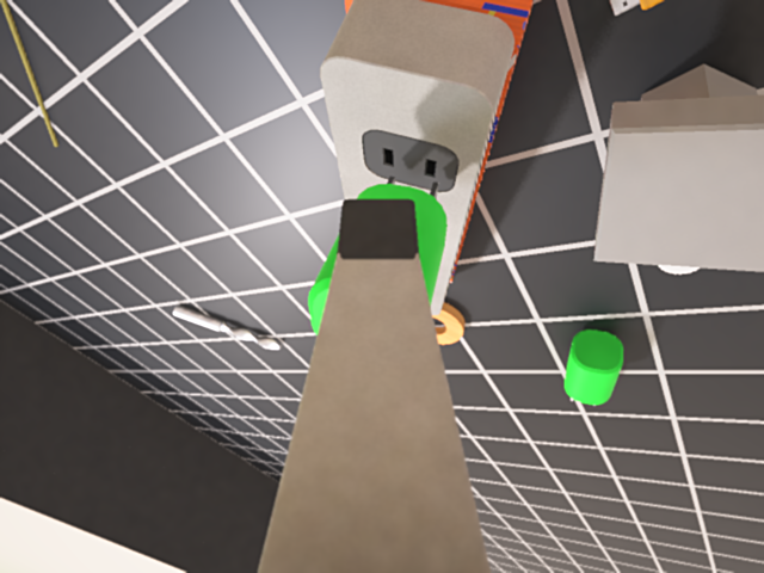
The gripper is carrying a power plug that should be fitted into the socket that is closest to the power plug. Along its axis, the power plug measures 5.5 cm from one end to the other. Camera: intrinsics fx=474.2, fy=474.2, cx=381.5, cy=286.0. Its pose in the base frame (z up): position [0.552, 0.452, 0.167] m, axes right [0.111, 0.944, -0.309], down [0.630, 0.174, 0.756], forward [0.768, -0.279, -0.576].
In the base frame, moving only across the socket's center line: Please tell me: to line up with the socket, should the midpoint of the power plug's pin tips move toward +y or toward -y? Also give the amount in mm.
-y, 2.4 mm
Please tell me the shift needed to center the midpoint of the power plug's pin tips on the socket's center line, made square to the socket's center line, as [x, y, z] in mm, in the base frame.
[-4.2, -2.4, 1.1]
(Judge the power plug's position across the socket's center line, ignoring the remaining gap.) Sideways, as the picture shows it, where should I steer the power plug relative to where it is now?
Further left
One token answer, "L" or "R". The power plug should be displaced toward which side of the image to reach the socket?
L
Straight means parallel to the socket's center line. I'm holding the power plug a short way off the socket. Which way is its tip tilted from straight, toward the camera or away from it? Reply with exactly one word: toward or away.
away
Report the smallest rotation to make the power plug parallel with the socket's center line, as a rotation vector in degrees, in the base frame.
[8, 23, -1]
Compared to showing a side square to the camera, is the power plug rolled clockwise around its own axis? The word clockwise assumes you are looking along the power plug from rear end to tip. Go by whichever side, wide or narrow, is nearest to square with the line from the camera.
No
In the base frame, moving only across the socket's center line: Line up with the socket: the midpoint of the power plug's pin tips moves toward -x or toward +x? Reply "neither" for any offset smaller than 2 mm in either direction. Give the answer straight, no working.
-x
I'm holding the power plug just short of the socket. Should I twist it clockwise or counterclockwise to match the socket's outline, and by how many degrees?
Clockwise, 5 degrees.
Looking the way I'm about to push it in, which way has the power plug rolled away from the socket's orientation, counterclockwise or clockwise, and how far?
Counterclockwise, 5°.
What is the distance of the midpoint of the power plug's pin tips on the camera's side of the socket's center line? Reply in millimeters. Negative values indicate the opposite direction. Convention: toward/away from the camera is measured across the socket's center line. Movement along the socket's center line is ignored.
-3.3
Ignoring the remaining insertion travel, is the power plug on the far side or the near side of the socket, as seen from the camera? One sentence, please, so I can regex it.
It is on the far side.
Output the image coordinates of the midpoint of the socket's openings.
(409, 162)
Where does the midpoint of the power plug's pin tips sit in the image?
(413, 187)
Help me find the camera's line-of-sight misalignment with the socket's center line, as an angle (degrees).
56°
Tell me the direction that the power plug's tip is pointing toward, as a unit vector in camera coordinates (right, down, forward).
[0.24, -0.69, 0.69]
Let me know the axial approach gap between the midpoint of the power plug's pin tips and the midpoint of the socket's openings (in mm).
5.3 mm
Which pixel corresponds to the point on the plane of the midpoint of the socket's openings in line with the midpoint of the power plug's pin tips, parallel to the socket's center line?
(418, 173)
